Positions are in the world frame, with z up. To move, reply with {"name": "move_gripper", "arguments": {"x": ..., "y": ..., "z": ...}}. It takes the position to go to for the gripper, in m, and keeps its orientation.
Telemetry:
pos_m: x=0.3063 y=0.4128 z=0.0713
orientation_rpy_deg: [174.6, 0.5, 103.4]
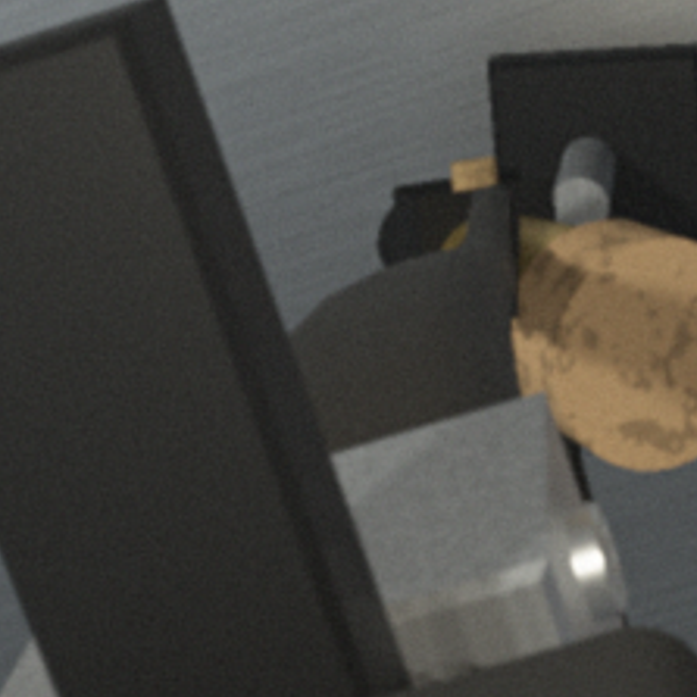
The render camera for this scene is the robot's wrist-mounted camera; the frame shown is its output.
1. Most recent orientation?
[174.6, 0.5, 103.4]
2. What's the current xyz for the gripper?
x=0.3063 y=0.4128 z=0.0713
